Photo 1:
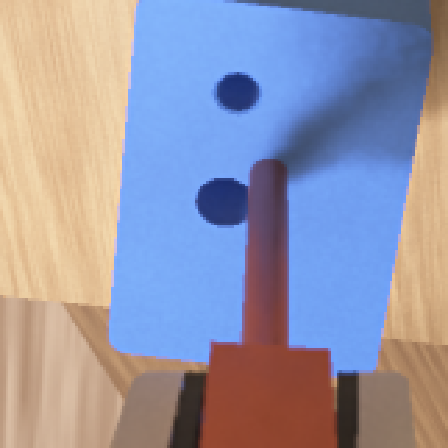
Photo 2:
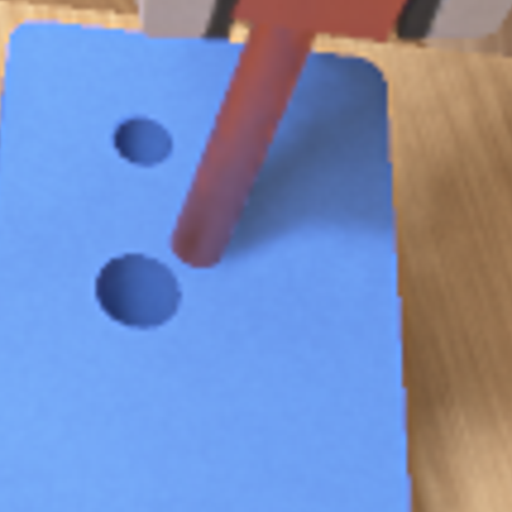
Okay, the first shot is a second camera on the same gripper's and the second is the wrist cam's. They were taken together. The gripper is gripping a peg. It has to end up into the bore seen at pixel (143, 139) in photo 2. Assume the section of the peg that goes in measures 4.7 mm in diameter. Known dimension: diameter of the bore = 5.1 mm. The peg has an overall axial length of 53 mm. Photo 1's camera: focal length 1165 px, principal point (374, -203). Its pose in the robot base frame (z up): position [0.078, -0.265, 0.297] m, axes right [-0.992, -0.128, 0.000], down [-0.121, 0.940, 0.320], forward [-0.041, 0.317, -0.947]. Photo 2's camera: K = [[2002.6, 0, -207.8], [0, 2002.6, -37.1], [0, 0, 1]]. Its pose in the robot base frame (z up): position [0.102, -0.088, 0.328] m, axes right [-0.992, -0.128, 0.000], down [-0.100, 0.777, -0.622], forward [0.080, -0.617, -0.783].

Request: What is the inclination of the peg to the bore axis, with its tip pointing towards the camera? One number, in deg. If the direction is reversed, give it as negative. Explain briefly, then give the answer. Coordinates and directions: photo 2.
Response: If it were straight, the peg would be seen about 32° from end-on
It's seen about 37° from end-on
Its back end leans 37 - 32 = 5° further from the camera, so its tip points nearer to the camera
Answer: 5

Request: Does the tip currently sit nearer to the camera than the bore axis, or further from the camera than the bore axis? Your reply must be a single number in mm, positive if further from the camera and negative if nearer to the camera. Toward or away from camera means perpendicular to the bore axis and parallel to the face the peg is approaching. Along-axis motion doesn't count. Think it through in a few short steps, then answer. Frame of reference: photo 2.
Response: Photo 2: tip at (197, 245), bore at (143, 139)
Photo 1: tip at (268, 175), bore at (237, 93)
Let g be the gap along the axis, d the offset away from photo 2's camera, and s the offset to the right in photo 2
s ≈ 6.7 mm
In photo 2 it looks -7.5 mm out along the axis: 0.57 g + 0.82 d - 0.03 s = -7.5
In photo 1 it looks 8.5 mm out along the axis: 0.55 g - 0.83 d + 0.11 s = 8.5
Solving: g = 0.3 mm, d = -9.1 mm
Answer: -9.1

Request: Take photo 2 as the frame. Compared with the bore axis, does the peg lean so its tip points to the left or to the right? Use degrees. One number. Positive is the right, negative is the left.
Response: -3
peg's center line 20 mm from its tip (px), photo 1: (266, 288)
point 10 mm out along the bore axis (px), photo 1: (227, 145)
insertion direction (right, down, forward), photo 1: [0.00, -0.32, 0.95]
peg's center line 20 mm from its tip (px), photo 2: (256, 98)
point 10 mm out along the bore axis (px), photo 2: (160, 73)
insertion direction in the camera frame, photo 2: [0.00, 0.62, 0.78]
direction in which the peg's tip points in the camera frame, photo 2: [-0.08, 0.67, 0.74]
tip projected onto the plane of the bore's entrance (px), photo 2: (196, 247)
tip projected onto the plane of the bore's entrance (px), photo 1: (268, 173)
